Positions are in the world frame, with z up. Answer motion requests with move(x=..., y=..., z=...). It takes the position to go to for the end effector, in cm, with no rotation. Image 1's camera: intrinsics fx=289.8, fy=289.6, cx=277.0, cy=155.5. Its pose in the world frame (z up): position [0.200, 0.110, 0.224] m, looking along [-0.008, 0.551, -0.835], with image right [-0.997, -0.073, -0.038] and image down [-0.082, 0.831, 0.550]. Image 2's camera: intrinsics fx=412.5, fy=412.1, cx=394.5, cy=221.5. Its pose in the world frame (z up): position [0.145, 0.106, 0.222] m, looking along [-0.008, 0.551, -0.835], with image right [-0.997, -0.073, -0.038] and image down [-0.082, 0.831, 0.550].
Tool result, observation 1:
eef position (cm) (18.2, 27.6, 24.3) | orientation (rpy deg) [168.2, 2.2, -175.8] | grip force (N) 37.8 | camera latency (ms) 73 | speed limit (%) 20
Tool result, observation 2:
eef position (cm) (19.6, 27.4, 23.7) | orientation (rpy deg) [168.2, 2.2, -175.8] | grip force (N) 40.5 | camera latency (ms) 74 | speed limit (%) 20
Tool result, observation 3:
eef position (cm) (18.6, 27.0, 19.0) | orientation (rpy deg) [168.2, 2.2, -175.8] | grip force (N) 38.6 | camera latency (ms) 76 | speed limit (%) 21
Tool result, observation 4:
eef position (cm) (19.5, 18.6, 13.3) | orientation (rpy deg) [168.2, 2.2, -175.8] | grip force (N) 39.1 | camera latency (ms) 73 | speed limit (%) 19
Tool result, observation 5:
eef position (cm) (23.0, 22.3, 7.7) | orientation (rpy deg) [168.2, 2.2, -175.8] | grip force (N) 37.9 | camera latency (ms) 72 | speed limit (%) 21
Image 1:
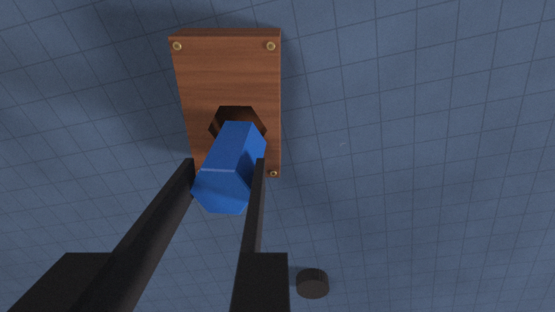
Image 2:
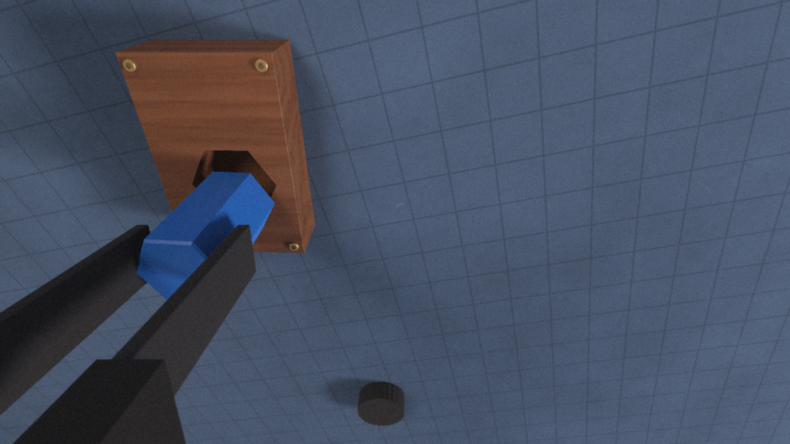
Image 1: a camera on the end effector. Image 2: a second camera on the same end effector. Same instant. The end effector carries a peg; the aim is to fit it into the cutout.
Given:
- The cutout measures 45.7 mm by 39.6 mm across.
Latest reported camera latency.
72 ms
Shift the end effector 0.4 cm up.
move(x=23.0, y=22.3, z=8.1)
